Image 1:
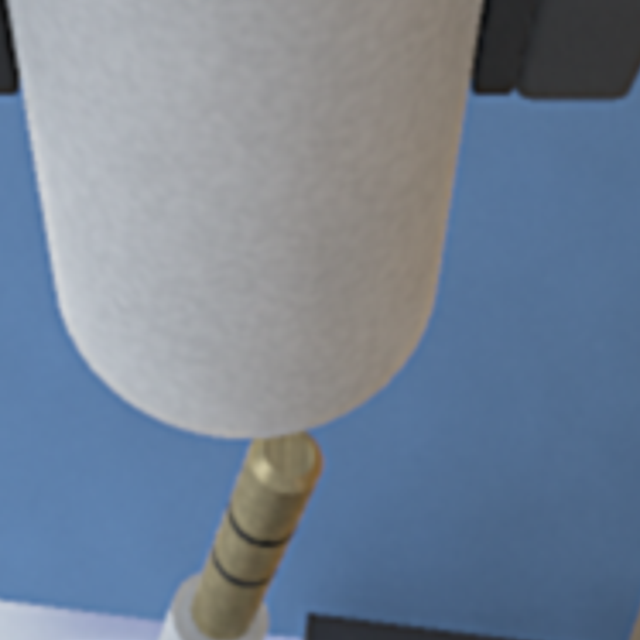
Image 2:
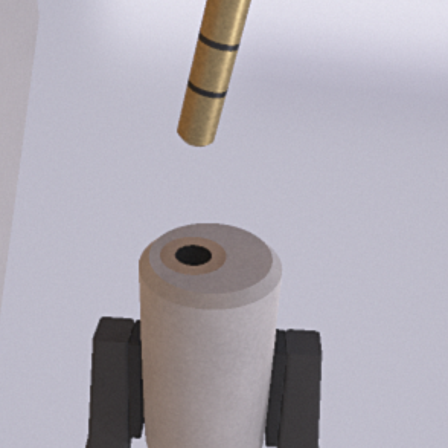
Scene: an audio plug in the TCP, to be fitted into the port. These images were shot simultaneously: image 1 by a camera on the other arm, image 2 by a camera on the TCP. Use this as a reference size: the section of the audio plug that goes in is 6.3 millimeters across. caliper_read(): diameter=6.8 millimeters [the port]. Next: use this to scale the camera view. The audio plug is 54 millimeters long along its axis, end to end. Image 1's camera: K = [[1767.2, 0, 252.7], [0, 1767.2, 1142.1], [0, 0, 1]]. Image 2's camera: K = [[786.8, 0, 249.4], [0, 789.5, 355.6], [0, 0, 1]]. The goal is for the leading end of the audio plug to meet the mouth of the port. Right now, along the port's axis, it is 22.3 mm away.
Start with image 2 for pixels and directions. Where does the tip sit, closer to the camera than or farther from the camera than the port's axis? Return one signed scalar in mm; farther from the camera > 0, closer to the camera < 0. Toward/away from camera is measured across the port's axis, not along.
1

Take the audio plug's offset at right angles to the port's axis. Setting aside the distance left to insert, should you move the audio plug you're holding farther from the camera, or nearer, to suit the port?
Nearer

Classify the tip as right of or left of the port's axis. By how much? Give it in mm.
0 mm
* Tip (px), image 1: (289, 452)
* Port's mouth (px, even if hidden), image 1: (292, 282)
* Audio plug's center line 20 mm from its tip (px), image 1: (240, 568)
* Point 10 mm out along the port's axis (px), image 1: (289, 368)
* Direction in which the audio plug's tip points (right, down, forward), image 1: [0.21, -0.17, -0.96]
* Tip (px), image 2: (194, 140)
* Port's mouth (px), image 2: (193, 255)
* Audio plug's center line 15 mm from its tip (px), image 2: (216, 51)
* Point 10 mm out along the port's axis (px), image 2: (194, 207)
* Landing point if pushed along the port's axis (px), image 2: (192, 253)
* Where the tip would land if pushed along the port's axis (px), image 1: (295, 274)

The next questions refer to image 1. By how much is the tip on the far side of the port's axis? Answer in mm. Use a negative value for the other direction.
1
